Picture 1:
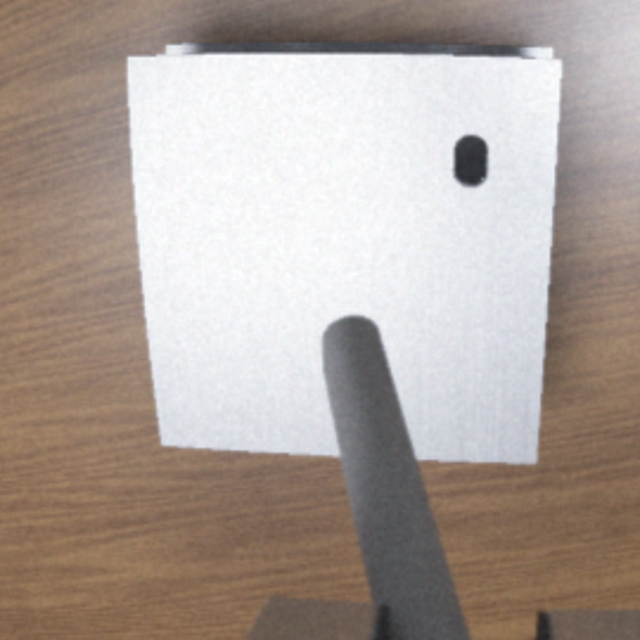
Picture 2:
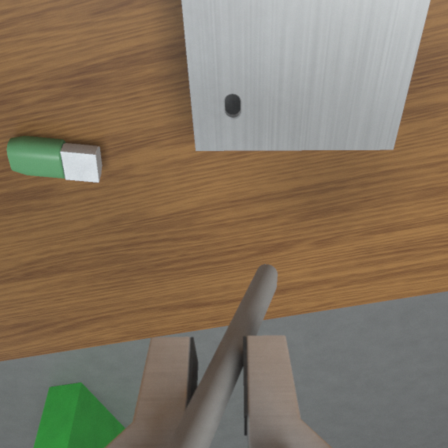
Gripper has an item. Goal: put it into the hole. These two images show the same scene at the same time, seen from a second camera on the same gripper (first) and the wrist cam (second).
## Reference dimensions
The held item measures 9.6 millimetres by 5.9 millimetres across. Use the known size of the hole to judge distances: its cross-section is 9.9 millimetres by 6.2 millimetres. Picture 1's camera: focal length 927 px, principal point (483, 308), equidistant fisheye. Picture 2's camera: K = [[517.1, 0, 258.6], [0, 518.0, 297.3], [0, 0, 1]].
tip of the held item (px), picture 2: (266, 279)
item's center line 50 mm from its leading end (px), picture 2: (208, 404)
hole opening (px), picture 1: (471, 161)
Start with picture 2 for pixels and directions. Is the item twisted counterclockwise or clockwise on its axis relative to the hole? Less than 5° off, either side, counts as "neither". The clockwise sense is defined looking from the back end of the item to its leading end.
neither
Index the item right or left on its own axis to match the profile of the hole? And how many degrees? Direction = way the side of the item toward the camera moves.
0°
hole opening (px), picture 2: (232, 106)
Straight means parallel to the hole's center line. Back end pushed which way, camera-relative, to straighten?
Away from the camera.
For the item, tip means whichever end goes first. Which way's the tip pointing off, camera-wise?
Away from the camera.
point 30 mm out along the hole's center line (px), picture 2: (232, 152)
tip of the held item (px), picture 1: (351, 352)
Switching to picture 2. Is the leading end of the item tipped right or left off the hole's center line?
right
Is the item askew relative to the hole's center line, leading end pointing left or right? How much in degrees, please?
right, 16°
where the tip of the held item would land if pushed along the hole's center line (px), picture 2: (258, 107)
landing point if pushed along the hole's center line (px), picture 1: (418, 157)
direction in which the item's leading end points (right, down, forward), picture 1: [-0.26, -0.60, 0.75]
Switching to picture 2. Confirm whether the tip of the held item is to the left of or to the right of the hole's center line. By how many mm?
right, 9.9 mm
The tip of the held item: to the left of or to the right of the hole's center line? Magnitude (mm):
right, 9.9 mm
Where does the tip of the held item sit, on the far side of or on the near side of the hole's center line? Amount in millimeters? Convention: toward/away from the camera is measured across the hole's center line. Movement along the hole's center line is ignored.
far side, 0.5 mm
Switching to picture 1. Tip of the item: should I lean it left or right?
Right.
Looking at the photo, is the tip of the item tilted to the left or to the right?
To the left.
